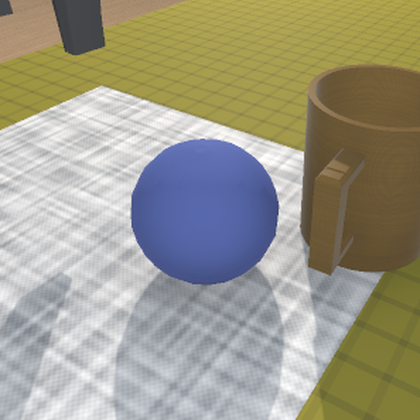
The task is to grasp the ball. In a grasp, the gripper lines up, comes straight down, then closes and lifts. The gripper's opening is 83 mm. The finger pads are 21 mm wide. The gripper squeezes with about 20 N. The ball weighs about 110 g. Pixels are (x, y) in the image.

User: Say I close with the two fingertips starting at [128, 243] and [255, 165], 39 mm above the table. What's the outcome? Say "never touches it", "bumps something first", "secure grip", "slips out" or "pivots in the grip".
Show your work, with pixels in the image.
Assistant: Way in: clear.
The fingers overlap it by 31 mm from their tips.
Width at the pads: 69 mm
Once gripped, the pads press on it about 10° from head-on.
Weight: about 110 g
Center of mass: [206, 211], 6 mm horizontally from the middle of where it's gripped
The pads can hold that.
Answer: secure grip
